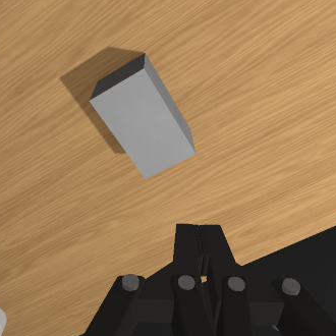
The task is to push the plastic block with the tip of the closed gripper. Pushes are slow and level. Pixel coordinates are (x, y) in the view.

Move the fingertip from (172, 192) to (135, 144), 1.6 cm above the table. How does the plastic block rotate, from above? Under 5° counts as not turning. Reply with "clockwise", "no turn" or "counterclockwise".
clockwise

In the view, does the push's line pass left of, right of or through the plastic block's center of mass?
Left of it

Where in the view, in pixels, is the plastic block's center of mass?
(145, 116)

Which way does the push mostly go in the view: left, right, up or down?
up
